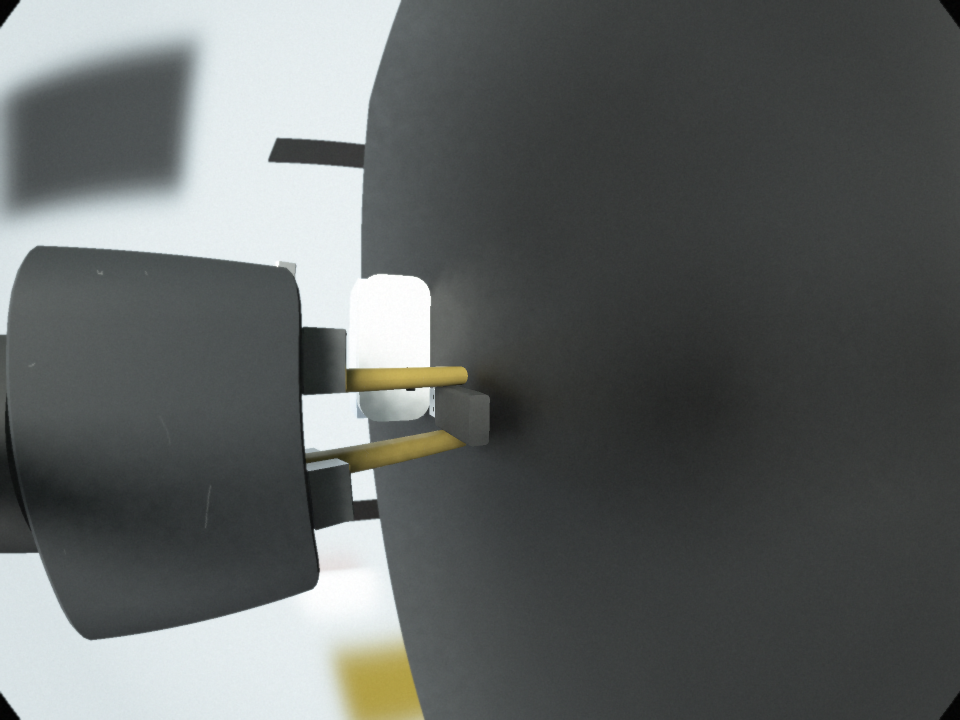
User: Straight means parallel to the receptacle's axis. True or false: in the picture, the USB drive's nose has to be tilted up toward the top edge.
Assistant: False
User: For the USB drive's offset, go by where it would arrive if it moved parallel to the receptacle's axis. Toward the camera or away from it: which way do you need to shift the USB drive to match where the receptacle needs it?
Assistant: Toward
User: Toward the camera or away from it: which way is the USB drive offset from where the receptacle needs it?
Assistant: Away
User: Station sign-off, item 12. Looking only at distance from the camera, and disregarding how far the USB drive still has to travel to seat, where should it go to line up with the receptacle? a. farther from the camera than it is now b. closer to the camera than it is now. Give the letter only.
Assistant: b
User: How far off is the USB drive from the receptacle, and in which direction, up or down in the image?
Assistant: 7.2 mm down
